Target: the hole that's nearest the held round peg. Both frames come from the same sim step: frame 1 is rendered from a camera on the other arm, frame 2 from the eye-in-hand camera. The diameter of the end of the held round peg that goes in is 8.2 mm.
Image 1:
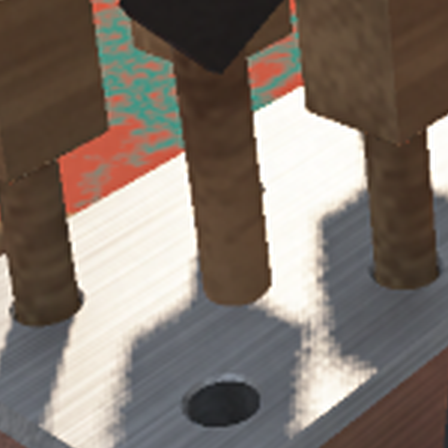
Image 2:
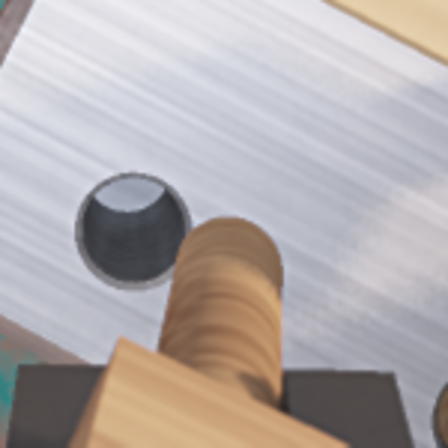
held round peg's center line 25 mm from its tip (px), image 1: (215, 103)
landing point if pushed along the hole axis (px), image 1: (247, 363)
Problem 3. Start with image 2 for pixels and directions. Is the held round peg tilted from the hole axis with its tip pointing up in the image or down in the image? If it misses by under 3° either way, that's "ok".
ok
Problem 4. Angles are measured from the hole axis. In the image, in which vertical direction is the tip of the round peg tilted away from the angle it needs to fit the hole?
Up
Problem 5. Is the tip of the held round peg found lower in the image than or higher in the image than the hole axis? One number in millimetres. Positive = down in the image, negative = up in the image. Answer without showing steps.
0.6
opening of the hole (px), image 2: (133, 231)
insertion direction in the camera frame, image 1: [0.08, 0.95, 0.31]
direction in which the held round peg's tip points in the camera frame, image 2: [0.15, 0.01, 0.99]
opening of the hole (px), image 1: (223, 400)
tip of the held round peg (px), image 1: (237, 283)
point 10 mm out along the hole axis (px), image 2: (136, 257)
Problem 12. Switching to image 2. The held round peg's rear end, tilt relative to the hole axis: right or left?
left
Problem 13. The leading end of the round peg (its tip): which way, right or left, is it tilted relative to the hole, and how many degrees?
Right, 5.5°
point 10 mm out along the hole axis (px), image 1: (213, 326)
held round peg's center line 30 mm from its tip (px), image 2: (215, 386)
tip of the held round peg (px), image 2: (229, 269)
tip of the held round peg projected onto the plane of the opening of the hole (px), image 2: (220, 240)
